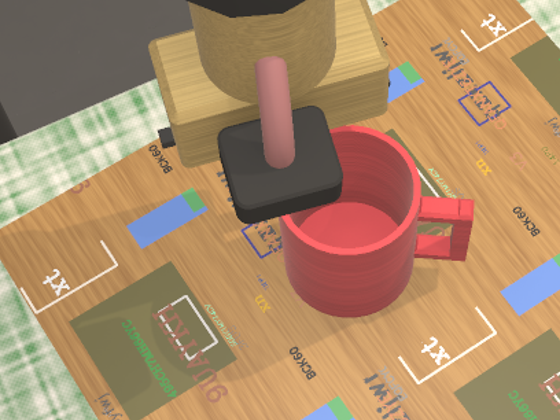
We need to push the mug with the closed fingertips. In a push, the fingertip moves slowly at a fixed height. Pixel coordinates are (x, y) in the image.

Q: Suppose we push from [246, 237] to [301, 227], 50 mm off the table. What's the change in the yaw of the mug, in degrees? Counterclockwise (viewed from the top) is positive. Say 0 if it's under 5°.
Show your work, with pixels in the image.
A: In the image, it goes mostly right.
The center of mass is at [360, 230]. Projected to the push's height, it's at [360, 219].
The push's line passes through the center of mass.
Pushing right, through the center of mass, slides it with almost no turn.
Answer: 0
